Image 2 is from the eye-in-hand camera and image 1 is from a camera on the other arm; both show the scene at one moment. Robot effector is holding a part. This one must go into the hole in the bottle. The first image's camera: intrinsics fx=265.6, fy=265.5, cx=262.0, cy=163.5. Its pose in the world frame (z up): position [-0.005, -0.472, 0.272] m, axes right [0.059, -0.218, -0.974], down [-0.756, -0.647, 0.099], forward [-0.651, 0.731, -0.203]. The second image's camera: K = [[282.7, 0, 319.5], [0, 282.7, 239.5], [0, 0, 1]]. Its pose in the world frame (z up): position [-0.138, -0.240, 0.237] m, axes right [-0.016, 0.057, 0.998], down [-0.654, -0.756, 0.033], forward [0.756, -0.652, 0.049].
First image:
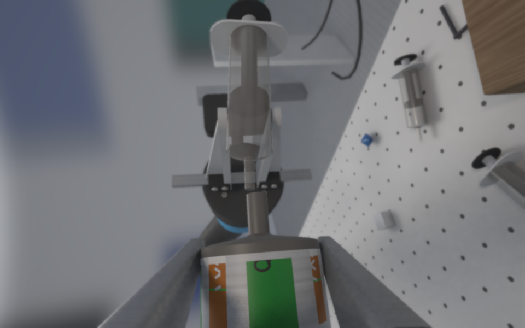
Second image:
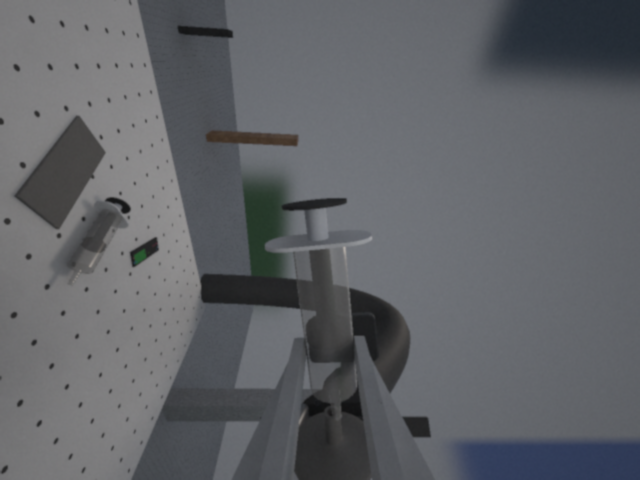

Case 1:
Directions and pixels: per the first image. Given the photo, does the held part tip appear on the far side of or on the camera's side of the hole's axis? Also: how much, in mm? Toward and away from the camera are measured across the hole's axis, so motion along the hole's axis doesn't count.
Far side, 7 mm
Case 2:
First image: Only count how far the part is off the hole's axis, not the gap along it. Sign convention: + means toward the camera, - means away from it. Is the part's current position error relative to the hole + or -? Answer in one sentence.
The error is -.
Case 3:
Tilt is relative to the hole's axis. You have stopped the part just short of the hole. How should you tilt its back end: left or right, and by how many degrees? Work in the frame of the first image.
Left, 3.2°
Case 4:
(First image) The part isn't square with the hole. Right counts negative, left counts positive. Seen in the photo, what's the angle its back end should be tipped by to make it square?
3.2°
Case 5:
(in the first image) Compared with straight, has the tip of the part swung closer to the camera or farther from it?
closer
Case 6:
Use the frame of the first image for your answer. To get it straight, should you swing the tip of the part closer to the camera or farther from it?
farther
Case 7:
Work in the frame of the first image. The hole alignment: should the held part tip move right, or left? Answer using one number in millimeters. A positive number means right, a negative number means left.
3
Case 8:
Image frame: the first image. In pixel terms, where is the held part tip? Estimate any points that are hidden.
(249, 189)
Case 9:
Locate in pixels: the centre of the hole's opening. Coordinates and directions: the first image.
(256, 194)
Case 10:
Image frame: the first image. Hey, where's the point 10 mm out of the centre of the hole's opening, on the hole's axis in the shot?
(254, 171)
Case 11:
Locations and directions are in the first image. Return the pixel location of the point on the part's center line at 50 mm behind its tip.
(249, 95)
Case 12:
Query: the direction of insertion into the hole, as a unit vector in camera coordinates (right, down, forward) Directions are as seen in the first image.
[0.08, 0.94, -0.33]
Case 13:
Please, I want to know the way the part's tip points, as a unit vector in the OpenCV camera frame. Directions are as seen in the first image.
[0.02, 0.93, -0.36]
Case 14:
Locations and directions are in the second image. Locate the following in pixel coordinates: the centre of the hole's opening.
(332, 411)
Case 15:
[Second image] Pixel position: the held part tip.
(337, 416)
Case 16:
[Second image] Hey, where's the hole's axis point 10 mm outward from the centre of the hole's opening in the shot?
(331, 394)
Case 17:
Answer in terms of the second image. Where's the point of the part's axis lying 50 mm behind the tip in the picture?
(326, 322)
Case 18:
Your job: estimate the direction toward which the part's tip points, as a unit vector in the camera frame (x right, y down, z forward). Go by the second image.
[0.10, 0.97, 0.22]
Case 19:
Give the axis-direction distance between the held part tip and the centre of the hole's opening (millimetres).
4 mm
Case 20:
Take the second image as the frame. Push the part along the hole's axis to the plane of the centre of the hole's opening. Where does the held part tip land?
(337, 424)
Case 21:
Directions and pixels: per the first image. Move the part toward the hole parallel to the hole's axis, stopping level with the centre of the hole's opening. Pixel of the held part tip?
(250, 198)
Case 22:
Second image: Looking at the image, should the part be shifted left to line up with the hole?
Yes
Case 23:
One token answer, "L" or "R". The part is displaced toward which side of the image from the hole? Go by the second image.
R
